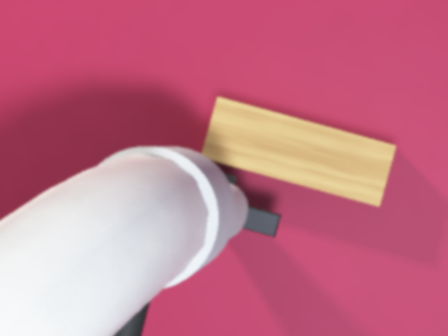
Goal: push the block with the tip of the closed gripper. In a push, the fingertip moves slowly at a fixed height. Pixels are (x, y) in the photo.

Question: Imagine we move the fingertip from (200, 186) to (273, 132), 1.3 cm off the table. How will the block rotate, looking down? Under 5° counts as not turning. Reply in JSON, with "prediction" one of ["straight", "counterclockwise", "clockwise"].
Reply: {"prediction": "clockwise"}

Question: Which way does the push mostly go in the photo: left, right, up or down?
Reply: right
